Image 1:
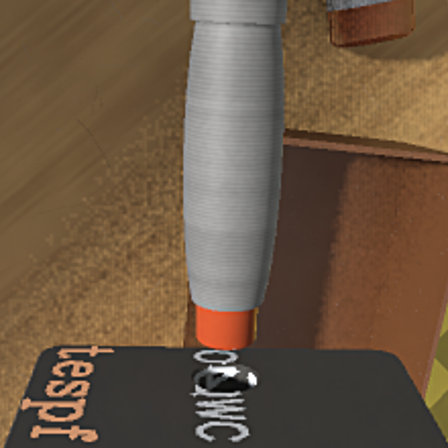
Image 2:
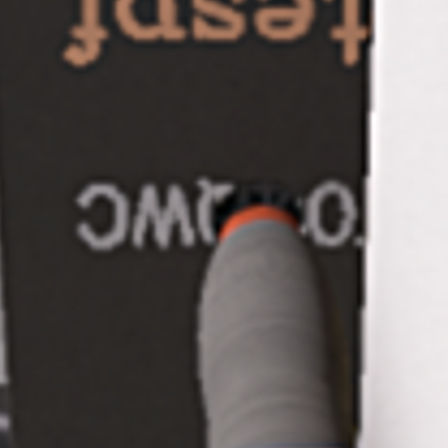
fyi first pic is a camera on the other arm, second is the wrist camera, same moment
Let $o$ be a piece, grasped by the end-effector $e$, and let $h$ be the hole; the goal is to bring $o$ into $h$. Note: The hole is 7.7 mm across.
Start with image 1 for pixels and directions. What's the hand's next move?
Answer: It's lined up and straight, so guide it straight in.
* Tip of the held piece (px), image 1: (225, 338)
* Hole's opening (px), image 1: (225, 377)
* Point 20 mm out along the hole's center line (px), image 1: (232, 211)
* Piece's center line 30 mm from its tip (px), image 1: (236, 60)
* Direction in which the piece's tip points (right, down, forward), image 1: [-0.04, 0.87, 0.49]
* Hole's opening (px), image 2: (259, 225)
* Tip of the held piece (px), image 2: (262, 246)
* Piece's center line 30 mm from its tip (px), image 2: (279, 412)
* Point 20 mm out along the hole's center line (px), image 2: (270, 321)
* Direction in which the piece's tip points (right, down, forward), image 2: [-0.07, -0.42, 0.91]
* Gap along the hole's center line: 5.1 mm
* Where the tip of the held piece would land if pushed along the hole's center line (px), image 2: (259, 224)
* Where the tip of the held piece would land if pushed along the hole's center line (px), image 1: (224, 377)
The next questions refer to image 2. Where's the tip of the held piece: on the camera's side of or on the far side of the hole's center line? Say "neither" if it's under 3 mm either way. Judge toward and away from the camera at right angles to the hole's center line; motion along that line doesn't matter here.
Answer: neither
